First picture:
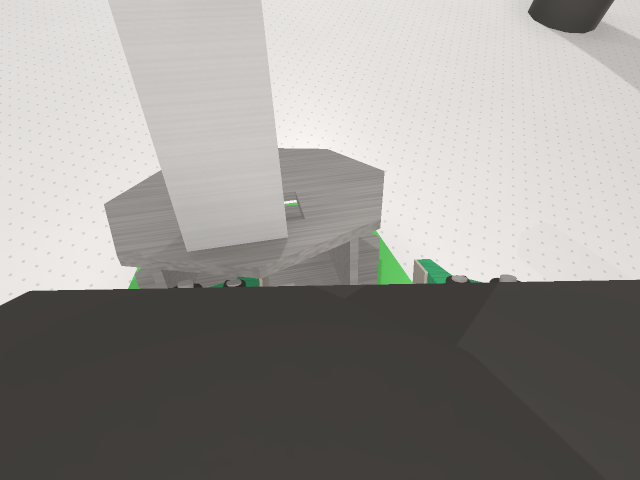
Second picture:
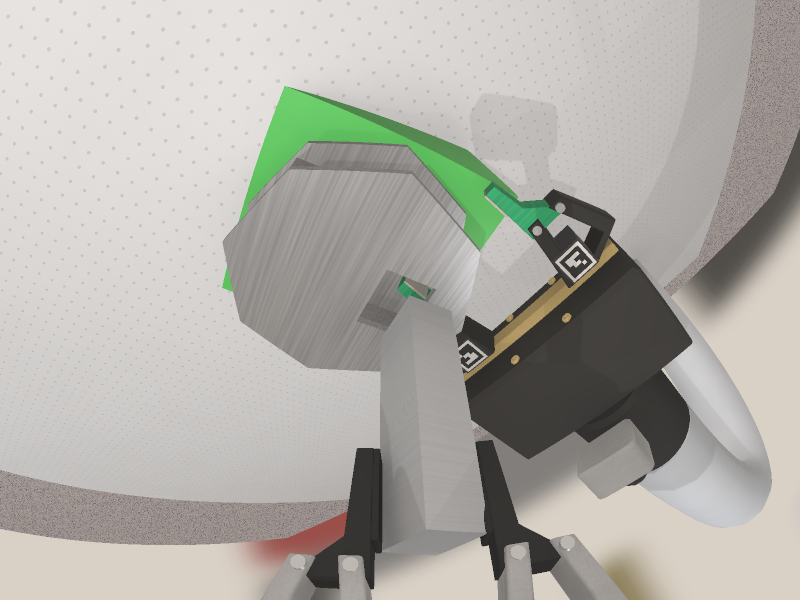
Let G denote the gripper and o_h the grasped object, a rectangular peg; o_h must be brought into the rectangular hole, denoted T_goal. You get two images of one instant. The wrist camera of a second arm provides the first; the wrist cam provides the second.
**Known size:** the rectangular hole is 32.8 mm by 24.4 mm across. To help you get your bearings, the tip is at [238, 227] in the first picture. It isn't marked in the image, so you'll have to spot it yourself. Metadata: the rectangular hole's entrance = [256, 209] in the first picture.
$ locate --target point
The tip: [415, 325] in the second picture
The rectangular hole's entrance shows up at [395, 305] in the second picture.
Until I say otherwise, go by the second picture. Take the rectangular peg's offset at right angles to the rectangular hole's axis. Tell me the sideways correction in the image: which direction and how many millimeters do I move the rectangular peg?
Left, 8.7 mm
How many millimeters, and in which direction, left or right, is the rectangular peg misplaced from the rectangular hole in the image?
8.7 mm, right
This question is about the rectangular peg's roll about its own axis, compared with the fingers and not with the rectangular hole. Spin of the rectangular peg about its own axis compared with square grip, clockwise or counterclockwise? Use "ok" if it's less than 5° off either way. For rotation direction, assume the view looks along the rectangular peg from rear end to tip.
Clockwise
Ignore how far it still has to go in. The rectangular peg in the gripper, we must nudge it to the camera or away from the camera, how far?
To the camera, 12.0 mm.
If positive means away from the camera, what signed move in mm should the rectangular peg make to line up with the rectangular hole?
-12.0 mm
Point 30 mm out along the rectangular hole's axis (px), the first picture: [242, 126]
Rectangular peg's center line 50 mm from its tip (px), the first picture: [203, 54]
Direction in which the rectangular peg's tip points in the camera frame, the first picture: [0.04, 0.85, 0.53]
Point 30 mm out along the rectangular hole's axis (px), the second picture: [396, 354]
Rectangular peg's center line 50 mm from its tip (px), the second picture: [422, 413]
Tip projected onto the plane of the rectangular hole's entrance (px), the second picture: [415, 324]
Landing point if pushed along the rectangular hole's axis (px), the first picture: [239, 229]
